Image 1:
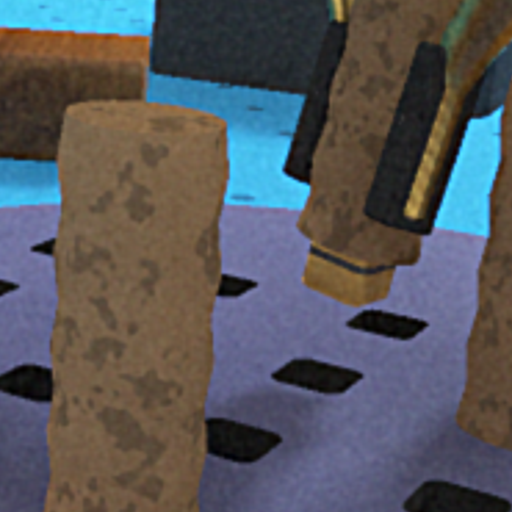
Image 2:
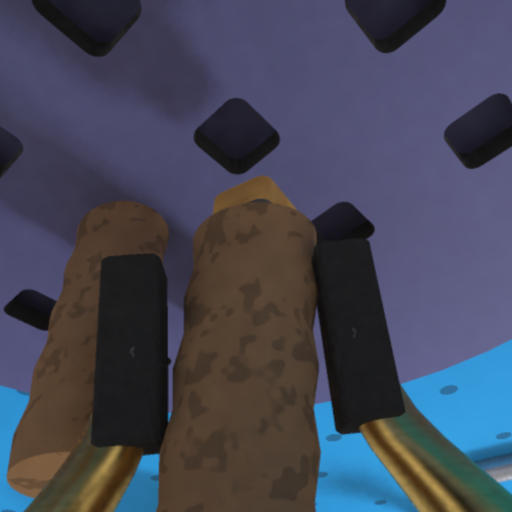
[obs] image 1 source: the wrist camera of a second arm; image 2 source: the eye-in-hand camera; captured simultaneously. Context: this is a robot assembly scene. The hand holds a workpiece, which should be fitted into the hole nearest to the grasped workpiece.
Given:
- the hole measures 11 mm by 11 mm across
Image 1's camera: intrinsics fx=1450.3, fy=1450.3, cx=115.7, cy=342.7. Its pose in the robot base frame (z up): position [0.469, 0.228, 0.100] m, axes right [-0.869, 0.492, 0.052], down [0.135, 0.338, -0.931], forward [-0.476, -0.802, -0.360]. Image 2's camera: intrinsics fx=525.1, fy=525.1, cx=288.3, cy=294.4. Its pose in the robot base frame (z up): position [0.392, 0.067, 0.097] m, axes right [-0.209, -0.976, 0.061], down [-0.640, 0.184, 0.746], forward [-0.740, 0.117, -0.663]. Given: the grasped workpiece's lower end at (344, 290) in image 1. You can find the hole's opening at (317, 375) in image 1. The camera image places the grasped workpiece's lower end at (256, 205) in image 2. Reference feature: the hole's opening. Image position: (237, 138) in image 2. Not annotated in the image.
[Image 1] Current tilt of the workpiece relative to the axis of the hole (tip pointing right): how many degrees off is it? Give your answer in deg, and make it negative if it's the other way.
-7.9
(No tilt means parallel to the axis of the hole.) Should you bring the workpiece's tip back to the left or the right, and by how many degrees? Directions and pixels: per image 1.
The right, 7.9°
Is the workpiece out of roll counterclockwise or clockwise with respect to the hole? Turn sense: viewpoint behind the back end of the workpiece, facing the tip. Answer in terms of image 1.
clockwise
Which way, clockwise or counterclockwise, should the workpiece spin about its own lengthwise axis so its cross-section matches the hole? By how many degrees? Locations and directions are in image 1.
counterclockwise, 10.3°
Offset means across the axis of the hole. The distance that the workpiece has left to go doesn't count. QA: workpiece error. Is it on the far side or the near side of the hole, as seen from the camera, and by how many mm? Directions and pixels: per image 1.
Far side, 4.3 mm
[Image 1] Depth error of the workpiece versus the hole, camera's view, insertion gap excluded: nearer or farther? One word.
farther
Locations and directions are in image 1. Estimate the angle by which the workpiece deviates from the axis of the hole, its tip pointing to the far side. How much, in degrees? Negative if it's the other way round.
0.8
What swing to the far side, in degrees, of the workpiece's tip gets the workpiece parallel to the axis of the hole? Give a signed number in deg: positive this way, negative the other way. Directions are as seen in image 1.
-0.8
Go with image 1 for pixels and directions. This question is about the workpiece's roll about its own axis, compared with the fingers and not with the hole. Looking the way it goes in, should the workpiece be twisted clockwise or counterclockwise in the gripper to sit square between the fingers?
It should be twisted clockwise in the gripper.
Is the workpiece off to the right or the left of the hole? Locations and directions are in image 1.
It's off to the right.
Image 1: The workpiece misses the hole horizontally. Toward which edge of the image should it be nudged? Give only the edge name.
left
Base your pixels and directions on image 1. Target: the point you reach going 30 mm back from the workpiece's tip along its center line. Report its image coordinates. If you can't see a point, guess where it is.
(400, 82)
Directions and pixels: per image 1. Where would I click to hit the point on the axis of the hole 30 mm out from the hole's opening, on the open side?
(340, 168)
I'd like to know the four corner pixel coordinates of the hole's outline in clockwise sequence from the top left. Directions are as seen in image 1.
(265, 378), (298, 355), (368, 373), (337, 397)
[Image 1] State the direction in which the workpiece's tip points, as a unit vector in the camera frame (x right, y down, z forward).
[-0.18, 0.90, 0.39]
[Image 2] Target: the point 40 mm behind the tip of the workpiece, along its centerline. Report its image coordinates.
(237, 479)
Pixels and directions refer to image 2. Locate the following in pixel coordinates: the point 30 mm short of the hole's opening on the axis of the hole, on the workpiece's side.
(236, 276)
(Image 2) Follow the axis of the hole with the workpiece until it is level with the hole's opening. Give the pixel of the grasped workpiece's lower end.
(255, 160)
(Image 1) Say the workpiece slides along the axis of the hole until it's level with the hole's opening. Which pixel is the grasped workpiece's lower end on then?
(335, 366)
